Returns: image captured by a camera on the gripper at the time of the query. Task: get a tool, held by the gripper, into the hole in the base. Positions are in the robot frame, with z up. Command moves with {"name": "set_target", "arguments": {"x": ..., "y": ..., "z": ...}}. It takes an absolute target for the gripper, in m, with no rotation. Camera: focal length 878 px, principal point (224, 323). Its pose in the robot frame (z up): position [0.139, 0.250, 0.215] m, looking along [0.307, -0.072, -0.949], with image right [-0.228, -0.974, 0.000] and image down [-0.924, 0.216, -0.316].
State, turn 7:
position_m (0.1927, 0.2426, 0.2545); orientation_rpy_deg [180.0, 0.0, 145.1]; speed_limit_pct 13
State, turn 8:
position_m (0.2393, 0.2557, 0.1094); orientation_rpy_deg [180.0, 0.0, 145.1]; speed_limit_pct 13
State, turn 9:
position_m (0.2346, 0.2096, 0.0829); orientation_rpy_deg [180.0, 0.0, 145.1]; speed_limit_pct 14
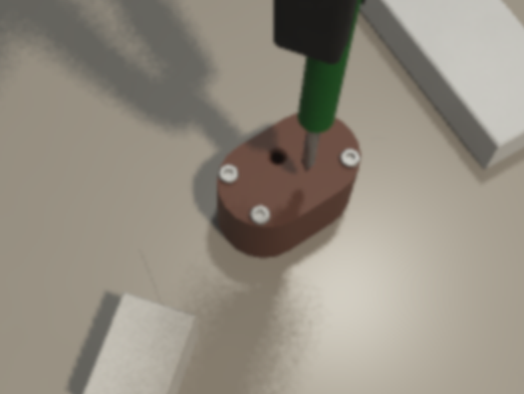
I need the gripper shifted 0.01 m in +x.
{"name": "set_target", "arguments": {"x": 0.2446, "y": 0.2096, "z": 0.0829}}
